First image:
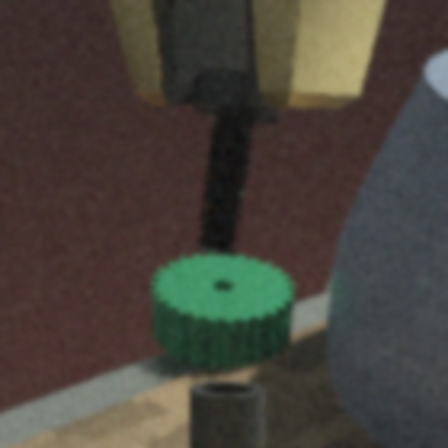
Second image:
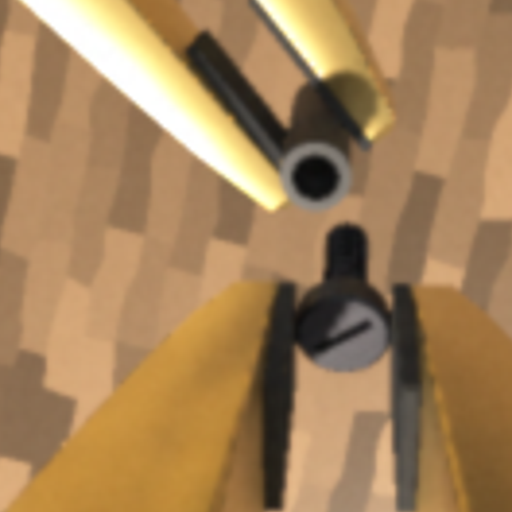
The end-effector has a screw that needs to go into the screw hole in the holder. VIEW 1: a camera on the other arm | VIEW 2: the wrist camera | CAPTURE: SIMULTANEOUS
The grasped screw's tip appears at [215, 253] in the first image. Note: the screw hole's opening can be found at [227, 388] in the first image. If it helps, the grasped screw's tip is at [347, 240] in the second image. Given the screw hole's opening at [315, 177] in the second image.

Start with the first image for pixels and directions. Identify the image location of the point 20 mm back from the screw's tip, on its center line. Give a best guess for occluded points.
[237, 95]

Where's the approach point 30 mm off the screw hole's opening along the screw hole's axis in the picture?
[232, 149]

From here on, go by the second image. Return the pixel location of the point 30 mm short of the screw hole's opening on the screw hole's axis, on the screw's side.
[308, 256]

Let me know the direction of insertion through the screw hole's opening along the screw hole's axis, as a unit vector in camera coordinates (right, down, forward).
[-0.05, -0.43, 0.90]

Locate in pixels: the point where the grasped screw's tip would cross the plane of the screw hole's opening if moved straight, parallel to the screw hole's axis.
[347, 197]

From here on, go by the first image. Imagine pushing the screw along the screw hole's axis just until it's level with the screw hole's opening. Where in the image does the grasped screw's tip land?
[213, 380]

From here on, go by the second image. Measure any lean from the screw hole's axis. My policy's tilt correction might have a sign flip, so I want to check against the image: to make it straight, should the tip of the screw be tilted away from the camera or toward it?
The tip should be tilted away from the camera.

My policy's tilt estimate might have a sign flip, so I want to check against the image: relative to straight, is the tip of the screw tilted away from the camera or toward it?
The tip is tilted toward the camera.

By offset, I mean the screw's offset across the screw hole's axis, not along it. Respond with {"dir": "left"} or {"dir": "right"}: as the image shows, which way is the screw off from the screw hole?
{"dir": "right"}

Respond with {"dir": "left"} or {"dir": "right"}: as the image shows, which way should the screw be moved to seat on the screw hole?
{"dir": "left"}

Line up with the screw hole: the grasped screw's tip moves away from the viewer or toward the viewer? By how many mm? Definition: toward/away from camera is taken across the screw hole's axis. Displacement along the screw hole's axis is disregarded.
toward, 2.7 mm

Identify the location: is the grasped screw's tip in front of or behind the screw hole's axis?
behind
